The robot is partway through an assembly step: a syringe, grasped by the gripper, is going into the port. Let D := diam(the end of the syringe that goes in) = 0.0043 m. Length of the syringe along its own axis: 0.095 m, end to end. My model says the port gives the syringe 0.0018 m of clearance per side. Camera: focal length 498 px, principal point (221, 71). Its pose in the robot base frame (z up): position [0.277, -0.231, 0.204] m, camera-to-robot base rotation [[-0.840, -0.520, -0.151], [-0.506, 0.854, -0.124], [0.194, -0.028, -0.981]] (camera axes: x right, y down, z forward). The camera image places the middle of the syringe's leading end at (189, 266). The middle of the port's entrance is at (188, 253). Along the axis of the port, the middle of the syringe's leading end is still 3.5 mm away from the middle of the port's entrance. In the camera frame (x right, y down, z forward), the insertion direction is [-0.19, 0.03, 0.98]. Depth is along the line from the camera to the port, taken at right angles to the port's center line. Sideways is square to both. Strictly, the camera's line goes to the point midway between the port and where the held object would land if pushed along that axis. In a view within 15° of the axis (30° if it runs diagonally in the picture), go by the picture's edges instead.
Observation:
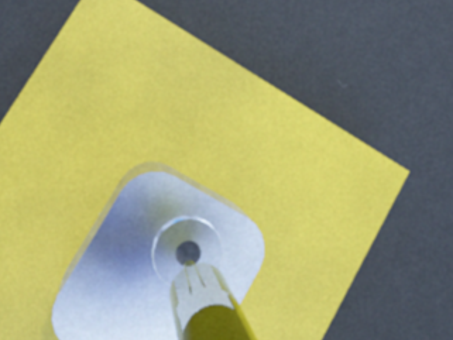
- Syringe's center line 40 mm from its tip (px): (211, 329)
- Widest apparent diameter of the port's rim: 27 px
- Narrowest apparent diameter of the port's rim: 25 px
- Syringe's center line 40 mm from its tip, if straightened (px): (213, 331)
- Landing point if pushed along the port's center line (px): (188, 262)
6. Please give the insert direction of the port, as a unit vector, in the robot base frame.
[0.00, 0.00, -1.00]
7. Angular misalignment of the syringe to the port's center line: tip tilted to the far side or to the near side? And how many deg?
Far side, 1.0°
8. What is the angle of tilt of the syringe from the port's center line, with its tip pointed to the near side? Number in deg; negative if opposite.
-1.0
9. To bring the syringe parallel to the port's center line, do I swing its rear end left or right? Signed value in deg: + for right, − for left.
0.2
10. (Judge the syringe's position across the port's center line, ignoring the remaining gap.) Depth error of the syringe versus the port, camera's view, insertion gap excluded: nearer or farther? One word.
farther
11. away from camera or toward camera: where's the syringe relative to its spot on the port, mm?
away from camera, 2.3 mm
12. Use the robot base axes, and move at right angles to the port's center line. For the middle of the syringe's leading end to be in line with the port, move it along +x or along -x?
+x
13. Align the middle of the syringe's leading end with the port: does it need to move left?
No
